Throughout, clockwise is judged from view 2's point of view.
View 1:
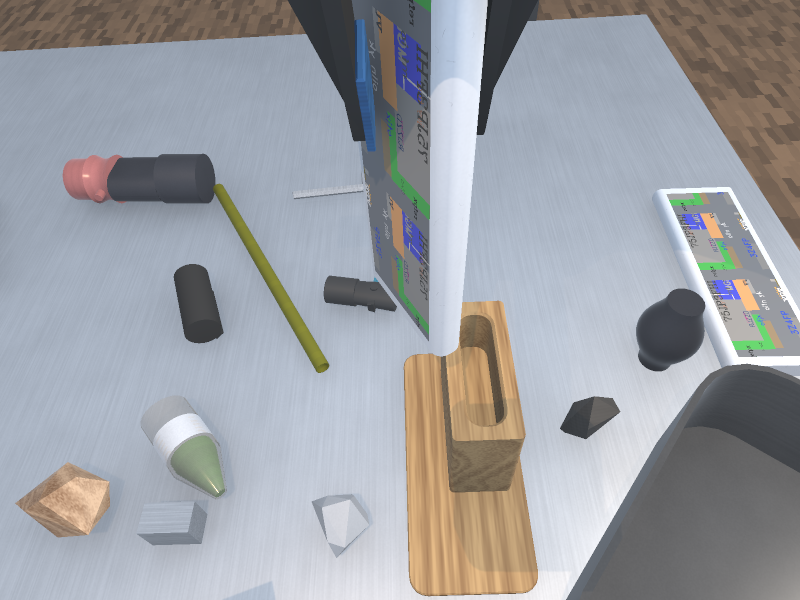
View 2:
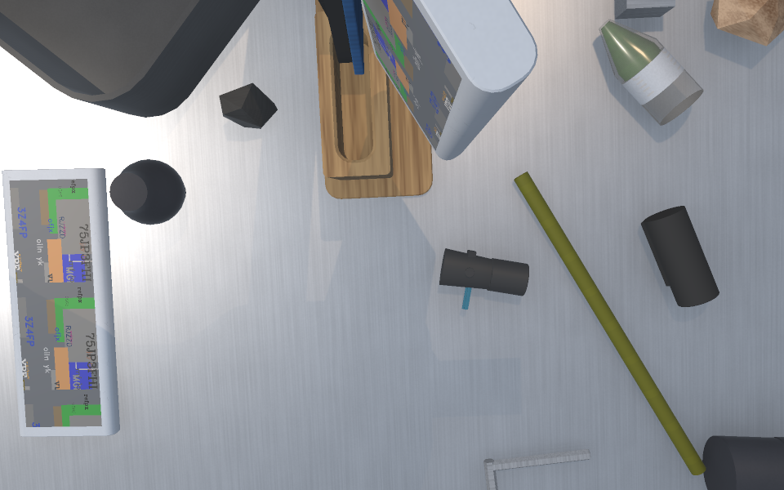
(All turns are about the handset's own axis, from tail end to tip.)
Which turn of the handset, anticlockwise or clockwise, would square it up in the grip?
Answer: clockwise
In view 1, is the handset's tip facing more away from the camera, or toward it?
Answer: away
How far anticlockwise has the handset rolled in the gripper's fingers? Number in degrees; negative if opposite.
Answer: 30
